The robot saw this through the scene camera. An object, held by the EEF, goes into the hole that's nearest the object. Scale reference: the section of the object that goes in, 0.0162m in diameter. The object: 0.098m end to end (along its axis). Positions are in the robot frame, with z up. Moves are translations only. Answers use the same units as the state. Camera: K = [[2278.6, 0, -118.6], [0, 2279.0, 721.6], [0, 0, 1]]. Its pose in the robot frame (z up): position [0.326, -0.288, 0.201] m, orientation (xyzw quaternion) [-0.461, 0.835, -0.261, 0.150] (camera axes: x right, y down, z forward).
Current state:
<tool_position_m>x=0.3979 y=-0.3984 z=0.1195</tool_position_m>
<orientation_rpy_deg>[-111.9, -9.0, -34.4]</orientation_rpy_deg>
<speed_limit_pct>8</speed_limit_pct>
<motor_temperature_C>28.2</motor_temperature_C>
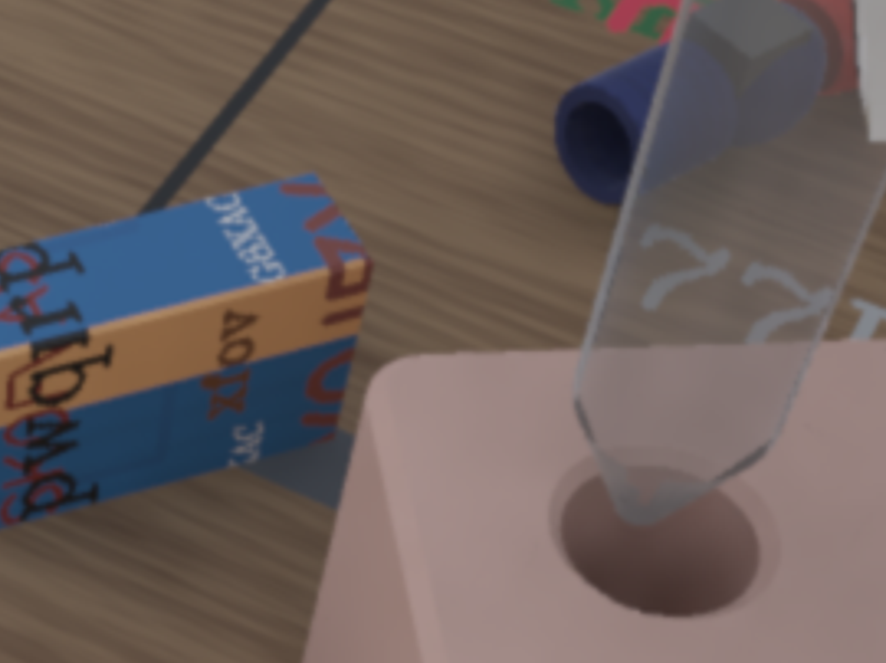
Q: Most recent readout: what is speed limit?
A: 8%

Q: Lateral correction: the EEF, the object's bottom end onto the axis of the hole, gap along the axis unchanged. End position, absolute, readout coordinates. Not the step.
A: x=0.3962 y=-0.4005 z=0.1195
